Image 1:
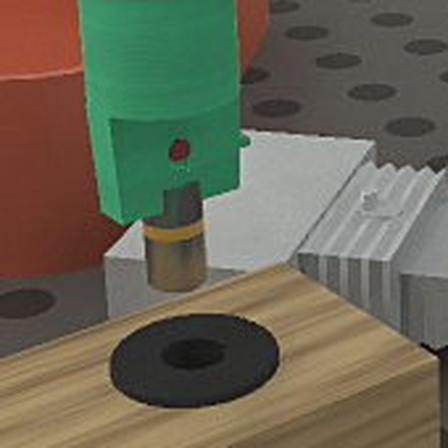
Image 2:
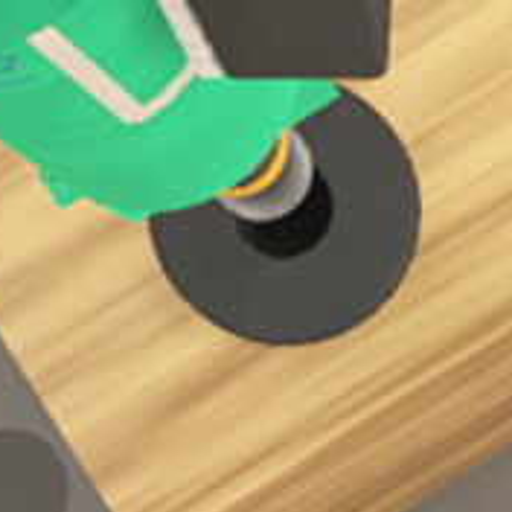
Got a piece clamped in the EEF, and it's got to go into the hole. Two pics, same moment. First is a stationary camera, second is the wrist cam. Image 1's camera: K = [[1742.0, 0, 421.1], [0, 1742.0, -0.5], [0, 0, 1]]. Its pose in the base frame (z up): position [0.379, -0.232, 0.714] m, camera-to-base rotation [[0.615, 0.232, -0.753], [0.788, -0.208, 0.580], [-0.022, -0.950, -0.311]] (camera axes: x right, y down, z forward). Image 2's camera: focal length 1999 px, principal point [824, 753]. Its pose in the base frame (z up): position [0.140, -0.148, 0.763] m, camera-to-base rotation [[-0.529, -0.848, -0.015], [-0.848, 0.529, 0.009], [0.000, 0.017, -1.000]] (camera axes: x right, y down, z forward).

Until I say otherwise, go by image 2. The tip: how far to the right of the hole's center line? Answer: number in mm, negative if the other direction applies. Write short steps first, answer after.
Tip at [261, 169], hole at [280, 205]
Gap along the axis ≈ 10.8 mm
Pushed straight in, it lands at [298, 205]
Its miss has a component of 17.9 px to the right
Scale that way ≈ 12.24 px/mm
Offset = 17.9 / 12.24 = 1.5 mm
Answer: 1.5
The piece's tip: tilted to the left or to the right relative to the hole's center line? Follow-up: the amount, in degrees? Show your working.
Tip at [261, 169]
30 mm back along its center line: [124, 38]
If it were straight, that would be at [123, 35]
The difference has a component of 1.0 px to the right
At about 16.31 px/mm, that's 1.0 / 16.31 = 0.1 mm
Its tail end leans asin(0.1 / 30) = 0° that way
Answer: 0 degrees
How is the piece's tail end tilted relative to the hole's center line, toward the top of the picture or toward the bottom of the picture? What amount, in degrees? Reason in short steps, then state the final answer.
Tip at [261, 169]
30 mm back along its center line: [124, 38]
If it were straight, that would be at [123, 35]
The difference has a component of 3.6 px toward the bottom of the picture
At about 16.41 px/mm, that's 3.6 / 16.41 = 0.2 mm
Its tail end leans asin(0.2 / 30) = 0° that way
Answer: 0 degrees
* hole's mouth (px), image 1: [194, 352]
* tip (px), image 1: [177, 279]
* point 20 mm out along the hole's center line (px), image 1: [184, 213]
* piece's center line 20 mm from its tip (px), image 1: [167, 136]
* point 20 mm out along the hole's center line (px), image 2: [204, 134]
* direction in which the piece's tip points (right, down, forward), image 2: [0.00, -0.02, 1.00]
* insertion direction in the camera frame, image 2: [0.00, -0.02, 1.00]
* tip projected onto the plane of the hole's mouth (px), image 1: [183, 353]
